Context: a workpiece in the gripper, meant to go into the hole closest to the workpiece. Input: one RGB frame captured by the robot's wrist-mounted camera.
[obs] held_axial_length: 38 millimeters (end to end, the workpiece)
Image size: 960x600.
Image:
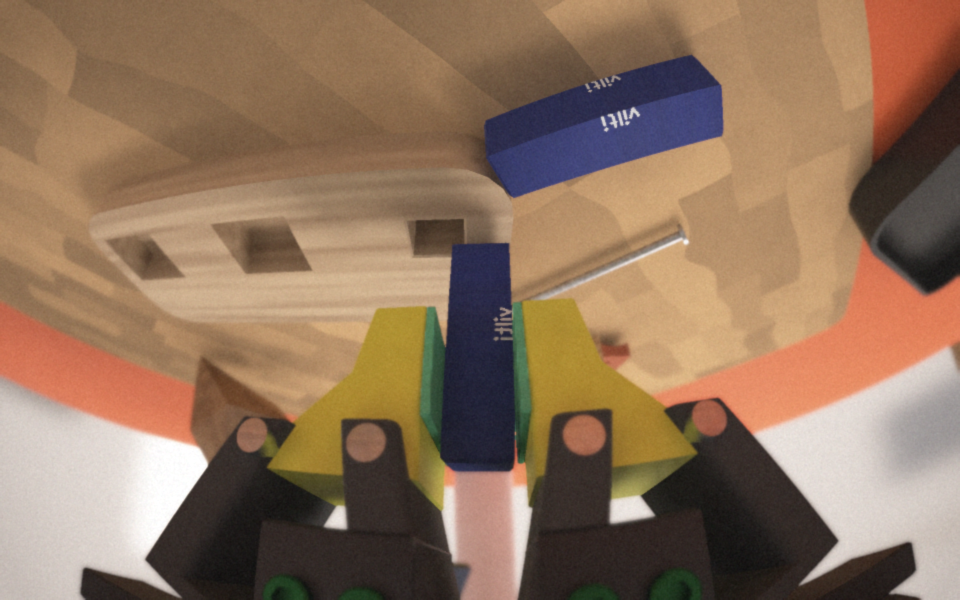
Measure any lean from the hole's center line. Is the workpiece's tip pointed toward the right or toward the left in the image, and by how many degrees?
Toward the right, 2°

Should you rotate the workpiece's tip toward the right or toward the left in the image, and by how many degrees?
Toward the left, 2°

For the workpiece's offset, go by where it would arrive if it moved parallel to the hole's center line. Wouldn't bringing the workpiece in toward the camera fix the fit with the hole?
Yes

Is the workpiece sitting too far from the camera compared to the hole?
Yes

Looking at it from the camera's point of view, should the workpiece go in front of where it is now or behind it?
front

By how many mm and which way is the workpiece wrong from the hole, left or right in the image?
8.6 mm right

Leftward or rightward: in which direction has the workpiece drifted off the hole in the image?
Rightward

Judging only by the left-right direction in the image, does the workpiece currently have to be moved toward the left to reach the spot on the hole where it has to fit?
Yes

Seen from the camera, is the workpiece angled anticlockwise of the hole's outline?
Yes
